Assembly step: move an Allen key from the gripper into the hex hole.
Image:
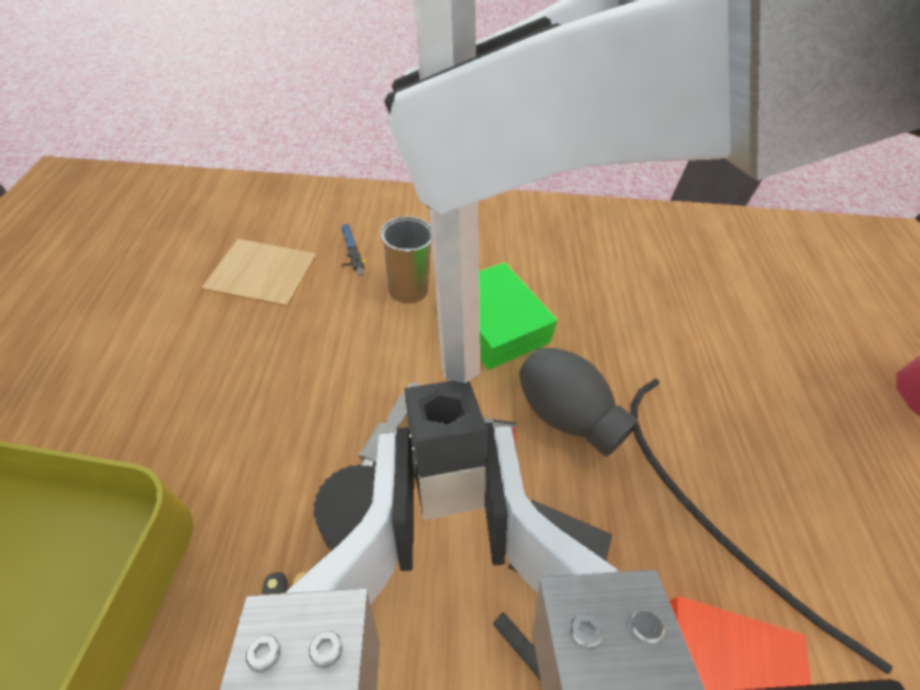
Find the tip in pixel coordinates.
[460, 371]
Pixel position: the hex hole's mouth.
[443, 406]
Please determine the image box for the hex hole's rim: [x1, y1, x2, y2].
[423, 392, 464, 420]
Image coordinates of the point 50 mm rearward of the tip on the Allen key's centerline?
[447, 76]
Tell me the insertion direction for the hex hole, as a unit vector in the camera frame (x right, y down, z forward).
[0.02, 0.78, 0.62]
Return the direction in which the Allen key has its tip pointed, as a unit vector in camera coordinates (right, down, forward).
[0.05, 0.78, 0.63]
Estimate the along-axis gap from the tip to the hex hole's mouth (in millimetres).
1.9 mm
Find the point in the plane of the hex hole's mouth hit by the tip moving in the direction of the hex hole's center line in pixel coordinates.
[460, 379]
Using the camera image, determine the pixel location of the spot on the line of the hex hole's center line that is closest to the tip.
[443, 398]
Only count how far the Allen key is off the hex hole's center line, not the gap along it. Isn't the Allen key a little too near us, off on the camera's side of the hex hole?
No
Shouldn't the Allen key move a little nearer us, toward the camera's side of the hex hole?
Yes
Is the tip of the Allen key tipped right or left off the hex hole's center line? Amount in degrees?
right, 1°
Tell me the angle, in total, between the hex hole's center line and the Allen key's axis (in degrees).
1°
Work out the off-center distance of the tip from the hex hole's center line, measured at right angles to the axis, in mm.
8.1 mm
